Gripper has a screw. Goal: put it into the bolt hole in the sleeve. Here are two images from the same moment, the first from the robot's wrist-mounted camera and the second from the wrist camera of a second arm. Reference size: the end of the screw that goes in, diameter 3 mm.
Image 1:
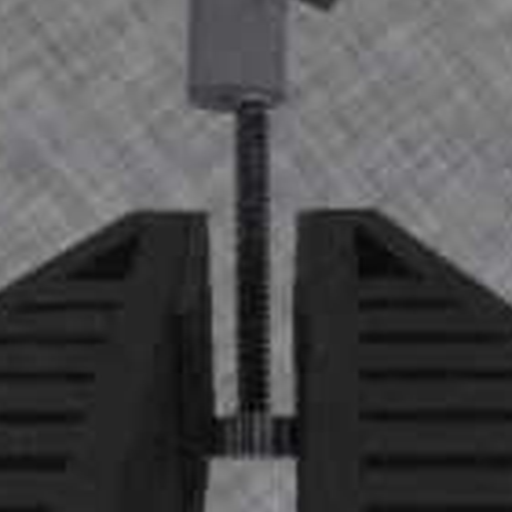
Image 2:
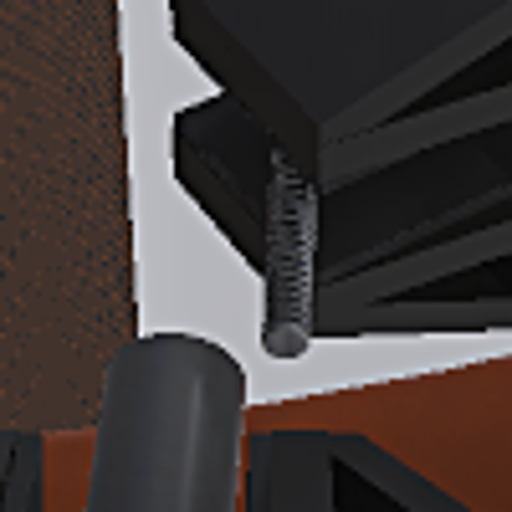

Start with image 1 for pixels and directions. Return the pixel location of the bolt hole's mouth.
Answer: [235, 102]
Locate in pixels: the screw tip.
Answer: [252, 99]
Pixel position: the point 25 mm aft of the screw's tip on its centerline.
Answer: [253, 432]
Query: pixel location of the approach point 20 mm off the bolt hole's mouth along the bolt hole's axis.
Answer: [228, 351]
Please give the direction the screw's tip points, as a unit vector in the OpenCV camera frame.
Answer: [-0.01, -0.92, 0.39]
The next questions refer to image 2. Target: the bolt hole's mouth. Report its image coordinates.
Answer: [176, 377]
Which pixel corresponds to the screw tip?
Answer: [285, 344]
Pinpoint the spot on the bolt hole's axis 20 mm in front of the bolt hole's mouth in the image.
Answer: [202, 152]
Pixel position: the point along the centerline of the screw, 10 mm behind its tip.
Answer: [291, 224]
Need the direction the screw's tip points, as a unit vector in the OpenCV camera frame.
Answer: [-0.04, 0.62, -0.79]
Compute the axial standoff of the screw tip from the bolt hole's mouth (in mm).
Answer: 1.5 mm
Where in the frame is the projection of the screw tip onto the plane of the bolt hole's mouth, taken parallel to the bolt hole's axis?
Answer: [284, 362]
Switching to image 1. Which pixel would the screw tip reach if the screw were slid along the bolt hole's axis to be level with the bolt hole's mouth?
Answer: [252, 82]
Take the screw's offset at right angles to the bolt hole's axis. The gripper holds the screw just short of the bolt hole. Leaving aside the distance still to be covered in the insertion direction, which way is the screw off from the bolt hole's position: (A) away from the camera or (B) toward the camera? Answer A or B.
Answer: B
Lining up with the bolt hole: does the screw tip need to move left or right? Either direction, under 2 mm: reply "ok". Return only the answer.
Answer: ok
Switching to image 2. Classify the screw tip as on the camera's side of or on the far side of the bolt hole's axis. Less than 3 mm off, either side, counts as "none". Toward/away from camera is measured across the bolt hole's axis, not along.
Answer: none
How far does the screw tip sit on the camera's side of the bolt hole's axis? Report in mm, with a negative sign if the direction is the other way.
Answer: 2.1
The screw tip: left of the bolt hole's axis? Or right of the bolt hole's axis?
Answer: Right
